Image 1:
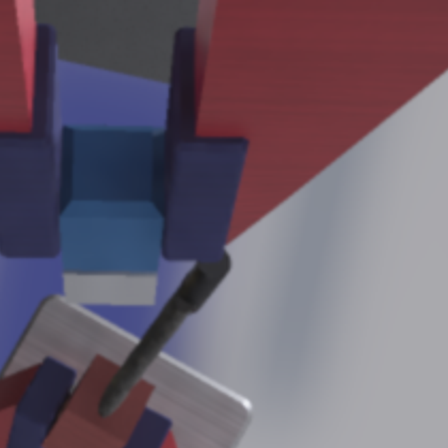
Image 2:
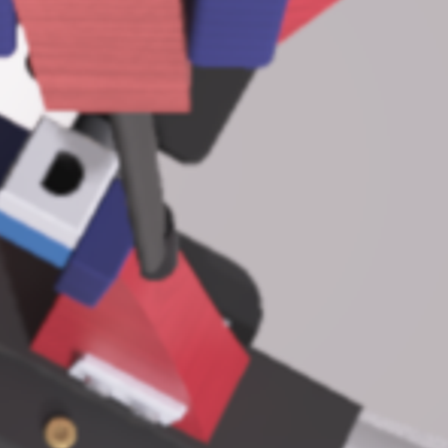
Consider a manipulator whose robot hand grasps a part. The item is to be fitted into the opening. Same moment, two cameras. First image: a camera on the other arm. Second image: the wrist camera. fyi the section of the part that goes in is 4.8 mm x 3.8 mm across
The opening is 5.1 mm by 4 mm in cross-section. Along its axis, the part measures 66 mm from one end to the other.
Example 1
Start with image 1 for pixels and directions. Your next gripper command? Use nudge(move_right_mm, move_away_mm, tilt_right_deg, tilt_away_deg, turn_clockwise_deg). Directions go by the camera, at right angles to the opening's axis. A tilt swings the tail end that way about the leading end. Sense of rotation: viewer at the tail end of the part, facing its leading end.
nudge(-11.9, -6.9, 14, 6, 26)
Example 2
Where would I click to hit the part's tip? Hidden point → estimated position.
[213, 260]
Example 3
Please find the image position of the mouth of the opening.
[110, 264]
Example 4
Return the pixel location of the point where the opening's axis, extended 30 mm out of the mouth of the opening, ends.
[108, 351]
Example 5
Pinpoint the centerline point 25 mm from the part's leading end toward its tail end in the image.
[154, 340]
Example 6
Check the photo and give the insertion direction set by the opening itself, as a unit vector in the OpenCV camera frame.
[0.02, -0.33, -0.94]
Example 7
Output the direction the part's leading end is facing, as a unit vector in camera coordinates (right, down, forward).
[0.27, -0.39, -0.88]
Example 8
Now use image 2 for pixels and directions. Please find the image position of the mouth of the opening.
[60, 173]
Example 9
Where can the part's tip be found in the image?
[155, 259]
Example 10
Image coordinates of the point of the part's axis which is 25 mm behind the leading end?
[138, 162]
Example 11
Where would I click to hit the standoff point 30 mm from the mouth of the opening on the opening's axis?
[88, 106]
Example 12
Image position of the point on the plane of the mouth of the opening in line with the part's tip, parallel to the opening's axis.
[141, 275]
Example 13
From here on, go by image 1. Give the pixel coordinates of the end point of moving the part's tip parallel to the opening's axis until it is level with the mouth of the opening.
[221, 221]
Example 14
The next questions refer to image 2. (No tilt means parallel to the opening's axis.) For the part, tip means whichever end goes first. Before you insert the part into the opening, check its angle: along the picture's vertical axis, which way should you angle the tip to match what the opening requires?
Up
